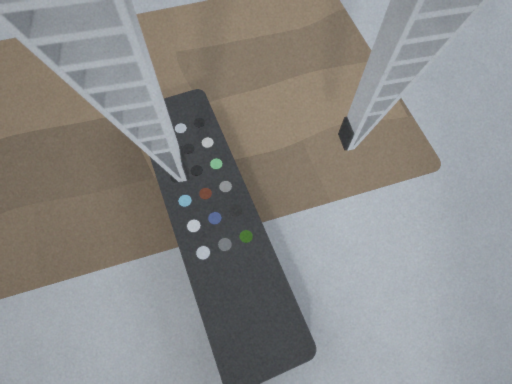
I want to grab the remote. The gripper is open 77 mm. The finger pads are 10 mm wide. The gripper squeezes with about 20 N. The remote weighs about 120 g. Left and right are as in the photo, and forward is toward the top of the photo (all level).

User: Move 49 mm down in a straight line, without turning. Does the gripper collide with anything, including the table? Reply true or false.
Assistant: true
